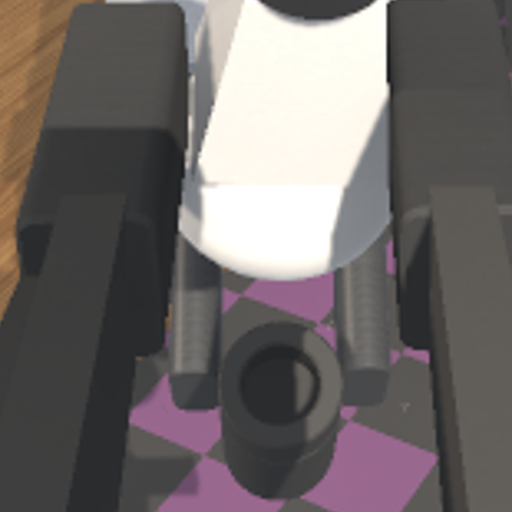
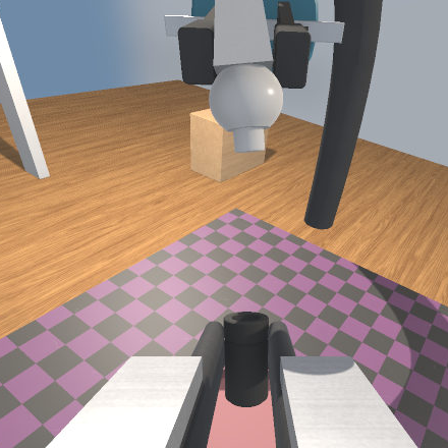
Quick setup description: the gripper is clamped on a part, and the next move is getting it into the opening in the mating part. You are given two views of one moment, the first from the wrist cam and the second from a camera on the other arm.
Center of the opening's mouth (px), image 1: [280, 383]
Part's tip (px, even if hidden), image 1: [270, 235]
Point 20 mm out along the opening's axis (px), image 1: [282, 341]
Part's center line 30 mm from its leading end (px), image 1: [294, 77]
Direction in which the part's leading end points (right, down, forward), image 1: [-0.12, 0.65, 0.75]
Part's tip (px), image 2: [249, 151]
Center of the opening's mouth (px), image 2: [246, 317]
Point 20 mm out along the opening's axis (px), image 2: [245, 267]
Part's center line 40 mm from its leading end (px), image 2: [239, 12]
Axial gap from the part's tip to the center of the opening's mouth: 6.18 cm
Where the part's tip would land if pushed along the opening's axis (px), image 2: [250, 316]
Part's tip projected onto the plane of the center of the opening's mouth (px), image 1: [269, 390]
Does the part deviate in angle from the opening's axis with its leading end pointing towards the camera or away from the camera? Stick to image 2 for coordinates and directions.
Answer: Away
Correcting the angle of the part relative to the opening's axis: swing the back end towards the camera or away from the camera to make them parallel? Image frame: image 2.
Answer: Away
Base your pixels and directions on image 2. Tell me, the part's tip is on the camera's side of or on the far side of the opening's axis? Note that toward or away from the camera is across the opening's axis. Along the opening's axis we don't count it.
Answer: Far side
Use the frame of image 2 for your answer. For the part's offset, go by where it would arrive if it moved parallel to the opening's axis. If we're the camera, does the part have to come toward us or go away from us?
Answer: toward us
